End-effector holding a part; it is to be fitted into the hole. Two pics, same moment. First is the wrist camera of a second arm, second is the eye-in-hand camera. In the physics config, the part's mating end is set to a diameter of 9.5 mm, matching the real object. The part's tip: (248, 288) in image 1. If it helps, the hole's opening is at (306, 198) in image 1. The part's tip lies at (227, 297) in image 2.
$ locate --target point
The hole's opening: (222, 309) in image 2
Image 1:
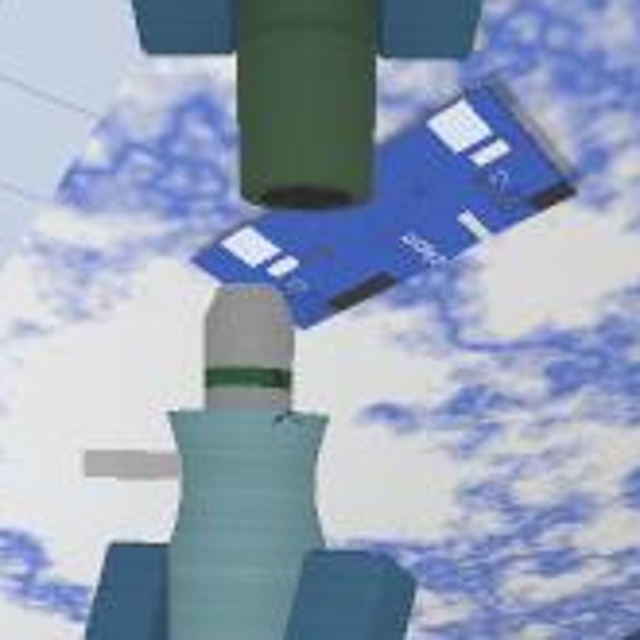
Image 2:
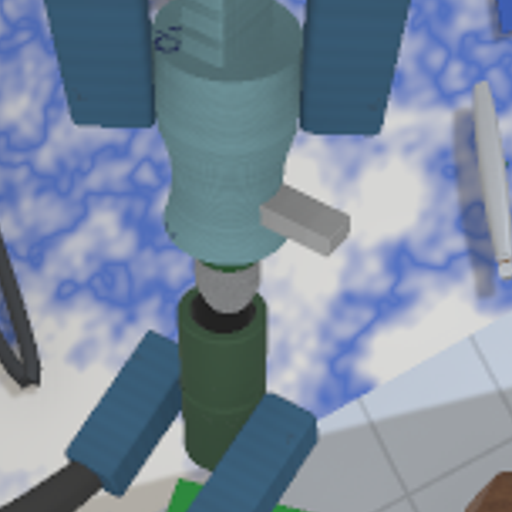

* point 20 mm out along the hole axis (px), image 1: (305, 395)
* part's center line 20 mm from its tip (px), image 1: (248, 488)
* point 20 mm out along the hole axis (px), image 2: (221, 190)
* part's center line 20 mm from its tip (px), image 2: (227, 166)
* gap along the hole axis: 10.0 mm
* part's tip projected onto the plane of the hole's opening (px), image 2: (227, 352)
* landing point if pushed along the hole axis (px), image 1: (247, 181)

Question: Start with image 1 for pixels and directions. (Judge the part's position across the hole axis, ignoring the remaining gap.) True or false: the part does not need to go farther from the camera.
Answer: False

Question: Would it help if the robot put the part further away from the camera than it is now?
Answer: Yes
